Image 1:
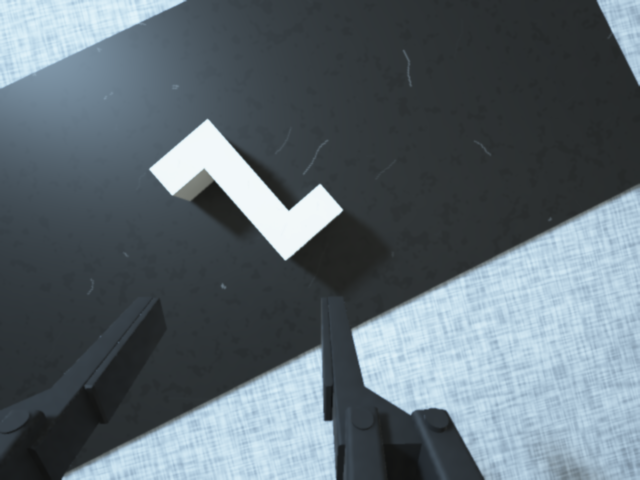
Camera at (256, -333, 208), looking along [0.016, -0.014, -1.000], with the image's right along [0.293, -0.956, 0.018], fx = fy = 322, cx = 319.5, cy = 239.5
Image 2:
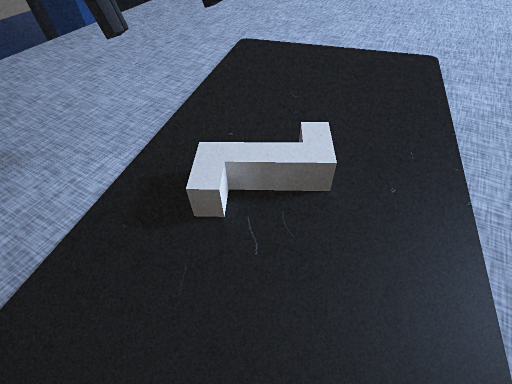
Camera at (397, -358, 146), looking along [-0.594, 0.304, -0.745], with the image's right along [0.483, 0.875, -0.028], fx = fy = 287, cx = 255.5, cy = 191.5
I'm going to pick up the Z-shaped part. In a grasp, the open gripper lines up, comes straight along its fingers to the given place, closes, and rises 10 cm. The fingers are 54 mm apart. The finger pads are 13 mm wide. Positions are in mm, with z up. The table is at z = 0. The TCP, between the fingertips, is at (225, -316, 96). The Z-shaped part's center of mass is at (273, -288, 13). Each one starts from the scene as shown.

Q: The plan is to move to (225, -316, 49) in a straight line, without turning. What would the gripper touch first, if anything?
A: Nothing

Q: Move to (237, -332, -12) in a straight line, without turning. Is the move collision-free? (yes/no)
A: no

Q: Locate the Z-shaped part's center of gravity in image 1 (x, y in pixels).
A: (251, 193)

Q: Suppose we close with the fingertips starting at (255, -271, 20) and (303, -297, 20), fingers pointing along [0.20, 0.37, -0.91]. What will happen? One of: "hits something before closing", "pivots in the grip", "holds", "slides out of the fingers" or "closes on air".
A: holds

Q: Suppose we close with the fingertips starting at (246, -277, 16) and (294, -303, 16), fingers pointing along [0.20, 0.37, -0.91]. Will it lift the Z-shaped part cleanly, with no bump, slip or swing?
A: Yes

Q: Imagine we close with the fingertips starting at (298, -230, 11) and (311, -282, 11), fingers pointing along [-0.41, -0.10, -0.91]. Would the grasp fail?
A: Yes.

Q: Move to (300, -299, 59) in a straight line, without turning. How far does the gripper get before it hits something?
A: All the way

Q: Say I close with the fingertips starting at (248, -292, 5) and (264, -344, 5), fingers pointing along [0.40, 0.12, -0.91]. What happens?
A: It slips out as the fingers close.

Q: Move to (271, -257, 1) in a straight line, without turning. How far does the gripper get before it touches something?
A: About 87 mm

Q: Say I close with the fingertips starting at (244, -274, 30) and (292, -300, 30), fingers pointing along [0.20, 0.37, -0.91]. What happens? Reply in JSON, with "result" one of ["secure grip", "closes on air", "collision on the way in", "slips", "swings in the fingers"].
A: {"result": "closes on air"}
